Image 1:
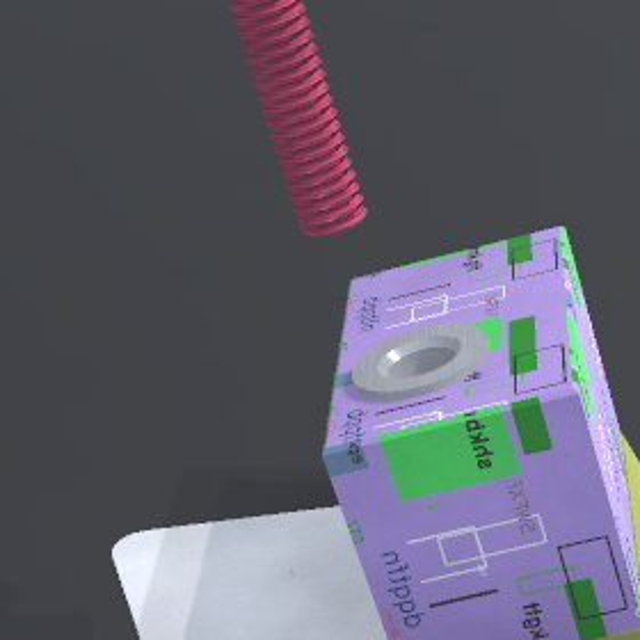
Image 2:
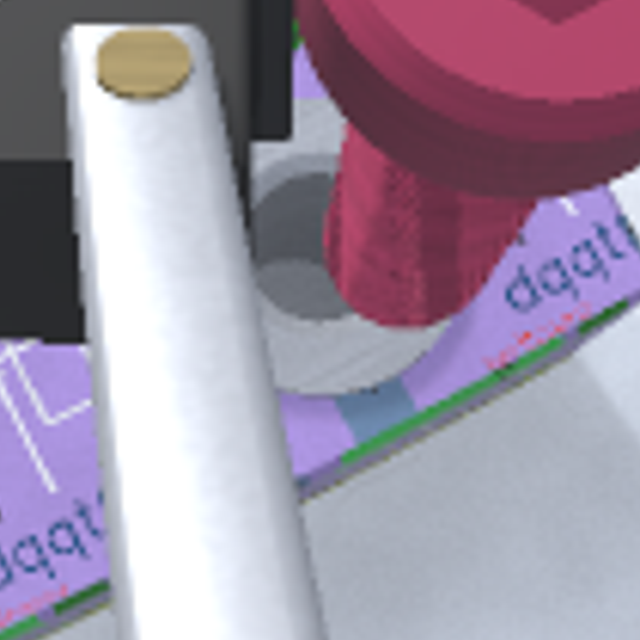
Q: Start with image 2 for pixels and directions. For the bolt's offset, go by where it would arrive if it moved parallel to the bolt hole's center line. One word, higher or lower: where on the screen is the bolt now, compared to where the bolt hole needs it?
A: lower
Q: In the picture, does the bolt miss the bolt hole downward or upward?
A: It misses downward in the picture.
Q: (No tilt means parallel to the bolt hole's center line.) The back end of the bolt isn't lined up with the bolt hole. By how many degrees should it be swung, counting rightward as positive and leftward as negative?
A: +2°
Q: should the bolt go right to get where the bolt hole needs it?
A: no
